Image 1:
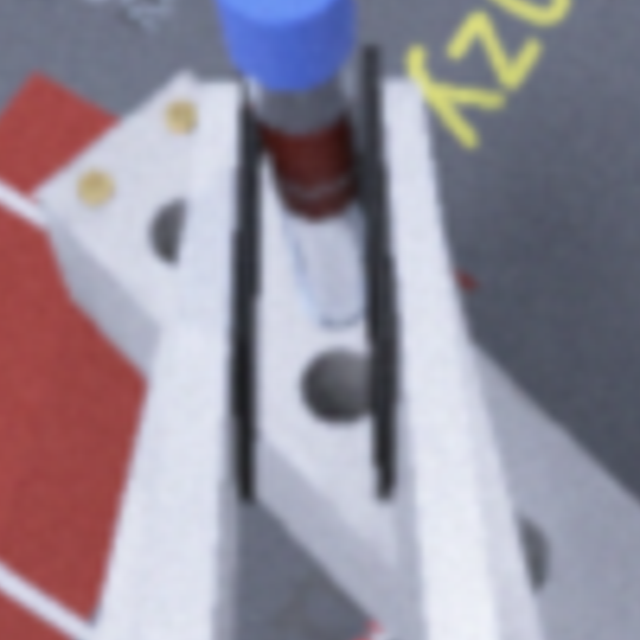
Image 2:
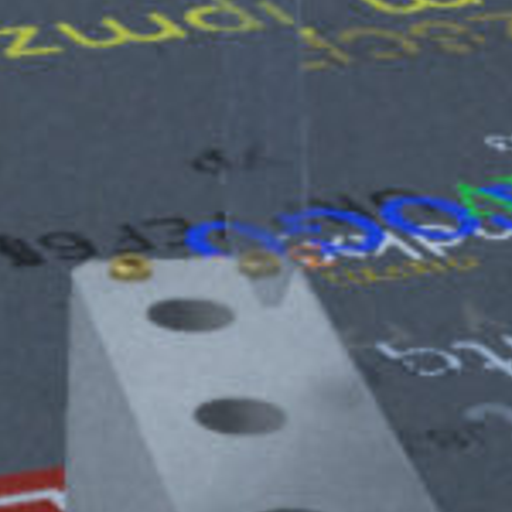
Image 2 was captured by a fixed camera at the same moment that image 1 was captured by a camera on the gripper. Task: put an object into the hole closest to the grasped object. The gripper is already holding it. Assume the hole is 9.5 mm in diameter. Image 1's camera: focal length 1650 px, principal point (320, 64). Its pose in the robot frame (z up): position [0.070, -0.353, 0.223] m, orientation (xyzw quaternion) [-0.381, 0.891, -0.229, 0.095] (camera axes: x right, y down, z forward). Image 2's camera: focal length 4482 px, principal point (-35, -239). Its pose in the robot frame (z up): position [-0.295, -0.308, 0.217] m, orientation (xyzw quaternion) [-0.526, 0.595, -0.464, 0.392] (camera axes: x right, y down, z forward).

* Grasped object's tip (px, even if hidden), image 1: (340, 315)
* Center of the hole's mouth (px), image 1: (340, 386)
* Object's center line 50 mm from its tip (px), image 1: (307, 125)
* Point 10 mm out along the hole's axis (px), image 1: (341, 358)
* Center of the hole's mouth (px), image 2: (240, 416)
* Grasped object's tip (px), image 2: (270, 303)
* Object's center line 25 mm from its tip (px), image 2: (261, 65)
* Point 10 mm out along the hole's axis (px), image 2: (244, 322)
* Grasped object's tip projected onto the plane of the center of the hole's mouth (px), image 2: (265, 400)
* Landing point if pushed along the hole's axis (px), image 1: (338, 346)

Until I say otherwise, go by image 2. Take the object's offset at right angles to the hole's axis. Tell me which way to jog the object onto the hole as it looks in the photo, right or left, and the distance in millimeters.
Left, 2 millimeters

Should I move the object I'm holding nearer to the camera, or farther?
I should move it nearer.

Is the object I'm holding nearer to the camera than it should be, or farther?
It's farther than it should be.

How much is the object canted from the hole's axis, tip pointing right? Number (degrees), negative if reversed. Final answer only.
4

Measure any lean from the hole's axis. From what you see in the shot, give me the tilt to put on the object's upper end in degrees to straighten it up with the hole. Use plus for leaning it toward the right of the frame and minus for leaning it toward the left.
4°

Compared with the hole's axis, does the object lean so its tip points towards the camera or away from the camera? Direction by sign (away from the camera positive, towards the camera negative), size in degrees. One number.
-1
